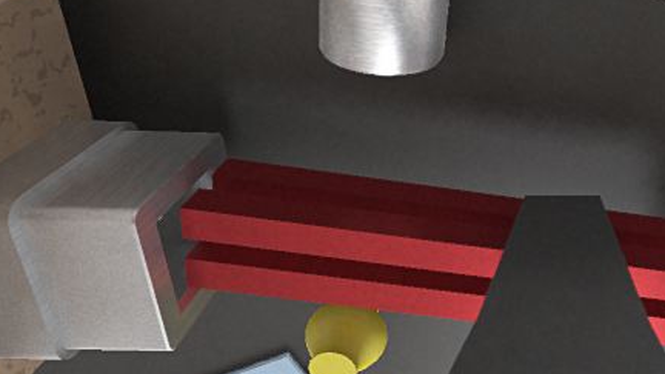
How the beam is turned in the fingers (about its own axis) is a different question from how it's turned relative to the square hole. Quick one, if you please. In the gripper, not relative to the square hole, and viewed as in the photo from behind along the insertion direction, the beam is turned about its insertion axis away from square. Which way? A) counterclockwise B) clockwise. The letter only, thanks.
A
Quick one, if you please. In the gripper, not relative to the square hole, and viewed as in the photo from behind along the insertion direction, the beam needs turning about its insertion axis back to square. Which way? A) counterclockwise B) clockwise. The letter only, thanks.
B
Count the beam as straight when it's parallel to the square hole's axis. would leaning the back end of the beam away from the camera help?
no
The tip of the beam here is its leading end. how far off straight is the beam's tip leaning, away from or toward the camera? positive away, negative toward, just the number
-4°
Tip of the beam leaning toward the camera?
Yes
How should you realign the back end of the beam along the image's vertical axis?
Tilt it up
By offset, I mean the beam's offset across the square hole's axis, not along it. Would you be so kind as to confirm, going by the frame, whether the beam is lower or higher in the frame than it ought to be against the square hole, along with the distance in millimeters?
Higher, 3.5 mm
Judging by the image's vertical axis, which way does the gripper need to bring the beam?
Down
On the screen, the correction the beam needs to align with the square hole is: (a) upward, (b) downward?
(b) downward
